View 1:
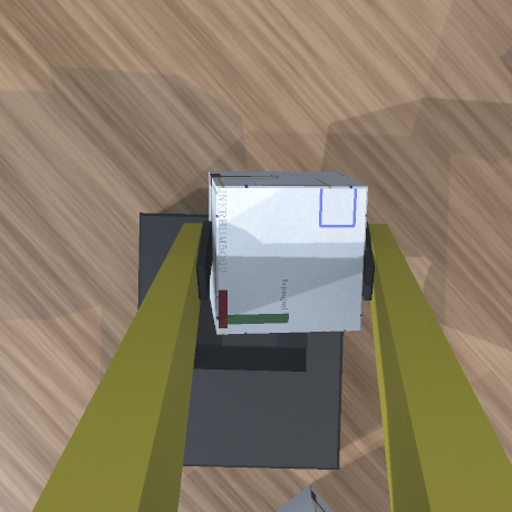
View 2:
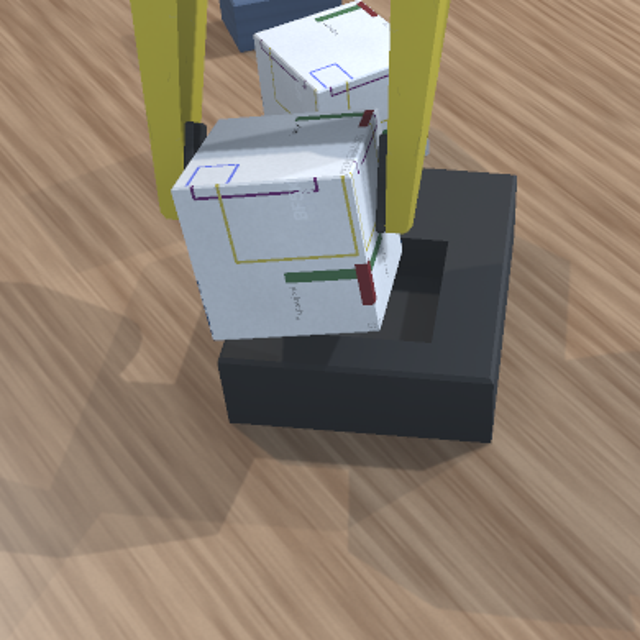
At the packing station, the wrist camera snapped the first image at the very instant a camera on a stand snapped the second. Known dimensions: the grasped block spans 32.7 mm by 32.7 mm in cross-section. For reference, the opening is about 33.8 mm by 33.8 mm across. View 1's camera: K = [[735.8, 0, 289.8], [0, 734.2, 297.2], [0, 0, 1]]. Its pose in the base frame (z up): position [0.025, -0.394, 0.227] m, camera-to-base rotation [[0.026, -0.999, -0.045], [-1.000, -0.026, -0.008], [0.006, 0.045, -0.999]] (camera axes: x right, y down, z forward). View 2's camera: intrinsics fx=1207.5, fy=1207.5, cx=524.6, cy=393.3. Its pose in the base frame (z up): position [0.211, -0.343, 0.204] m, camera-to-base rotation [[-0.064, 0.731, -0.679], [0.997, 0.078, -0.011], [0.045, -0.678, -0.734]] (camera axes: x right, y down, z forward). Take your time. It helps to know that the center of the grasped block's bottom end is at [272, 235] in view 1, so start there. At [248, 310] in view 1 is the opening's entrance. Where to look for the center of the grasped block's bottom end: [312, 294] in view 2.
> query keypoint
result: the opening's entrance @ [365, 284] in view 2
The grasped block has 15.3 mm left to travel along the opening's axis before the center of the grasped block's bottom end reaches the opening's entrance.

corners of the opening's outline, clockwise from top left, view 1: [189, 249], [309, 252], [306, 371], [186, 368]
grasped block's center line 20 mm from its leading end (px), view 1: [283, 250]
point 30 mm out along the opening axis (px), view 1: [241, 318]
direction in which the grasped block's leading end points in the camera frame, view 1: [-0.15, -0.26, 0.95]
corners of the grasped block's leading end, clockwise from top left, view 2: [254, 261], [400, 252], [378, 331], [216, 340]
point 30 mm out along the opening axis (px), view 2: [357, 175]
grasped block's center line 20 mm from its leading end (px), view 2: [292, 204]
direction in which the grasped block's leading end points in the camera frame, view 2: [0.10, 0.82, 0.56]
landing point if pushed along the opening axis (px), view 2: [318, 347]
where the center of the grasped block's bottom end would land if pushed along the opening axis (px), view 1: [273, 237]
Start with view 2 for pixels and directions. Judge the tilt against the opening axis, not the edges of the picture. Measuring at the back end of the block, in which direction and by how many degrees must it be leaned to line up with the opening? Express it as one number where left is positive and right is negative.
-6°
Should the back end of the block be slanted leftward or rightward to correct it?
It should be slanted rightward.
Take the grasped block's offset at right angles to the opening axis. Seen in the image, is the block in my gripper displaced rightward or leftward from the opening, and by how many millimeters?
Leftward, 11.2 mm
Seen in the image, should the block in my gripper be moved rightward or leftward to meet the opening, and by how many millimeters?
Rightward, 11.2 mm
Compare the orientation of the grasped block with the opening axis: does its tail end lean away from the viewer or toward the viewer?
away
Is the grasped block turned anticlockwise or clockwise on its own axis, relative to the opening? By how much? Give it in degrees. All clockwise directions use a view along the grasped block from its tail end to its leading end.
anticlockwise, 1°
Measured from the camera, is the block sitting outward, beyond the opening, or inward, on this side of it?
Inward
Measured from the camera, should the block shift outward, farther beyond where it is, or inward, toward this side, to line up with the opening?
Outward
